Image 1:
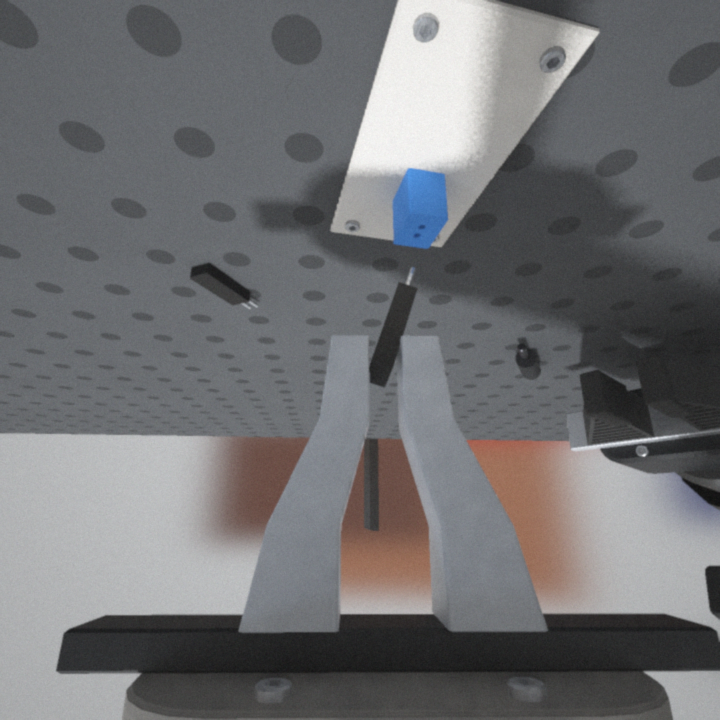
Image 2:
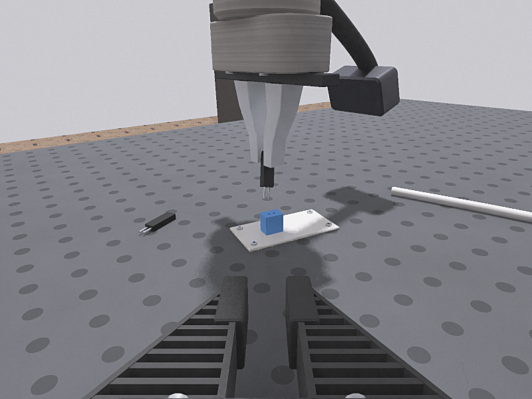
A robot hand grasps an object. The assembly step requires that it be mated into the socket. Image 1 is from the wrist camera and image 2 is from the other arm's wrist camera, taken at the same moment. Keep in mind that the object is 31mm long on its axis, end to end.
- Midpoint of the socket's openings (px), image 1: [419, 231]
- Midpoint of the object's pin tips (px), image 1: [411, 274]
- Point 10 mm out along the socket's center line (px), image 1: [421, 267]
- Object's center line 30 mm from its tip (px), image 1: [379, 370]
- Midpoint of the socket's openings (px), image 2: [271, 213]
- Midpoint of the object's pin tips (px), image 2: [266, 198]
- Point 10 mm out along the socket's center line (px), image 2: [271, 199]
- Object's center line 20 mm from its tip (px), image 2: [267, 168]
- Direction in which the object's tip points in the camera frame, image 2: [-0.04, 1.00, -0.01]
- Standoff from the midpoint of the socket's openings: 10.6 mm
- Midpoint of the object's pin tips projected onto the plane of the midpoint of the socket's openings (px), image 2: [266, 213]
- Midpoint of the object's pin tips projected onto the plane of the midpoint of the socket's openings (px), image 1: [409, 237]

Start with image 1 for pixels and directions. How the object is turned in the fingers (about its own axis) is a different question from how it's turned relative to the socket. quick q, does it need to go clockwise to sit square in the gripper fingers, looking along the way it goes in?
no

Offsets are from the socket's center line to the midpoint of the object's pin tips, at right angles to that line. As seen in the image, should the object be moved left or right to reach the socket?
Right

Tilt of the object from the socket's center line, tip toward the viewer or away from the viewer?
Away

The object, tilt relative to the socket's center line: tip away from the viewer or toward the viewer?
Away

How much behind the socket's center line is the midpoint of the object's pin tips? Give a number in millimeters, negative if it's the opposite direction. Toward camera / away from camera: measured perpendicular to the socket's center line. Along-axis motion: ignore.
2.1

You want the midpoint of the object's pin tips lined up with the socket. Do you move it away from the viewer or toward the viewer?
Toward

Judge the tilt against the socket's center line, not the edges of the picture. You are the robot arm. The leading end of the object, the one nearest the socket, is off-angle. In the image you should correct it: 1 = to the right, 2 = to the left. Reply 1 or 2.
2

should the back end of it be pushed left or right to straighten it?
right

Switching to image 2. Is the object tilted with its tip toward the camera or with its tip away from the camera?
It's tilted 24° with its tip toward the camera.
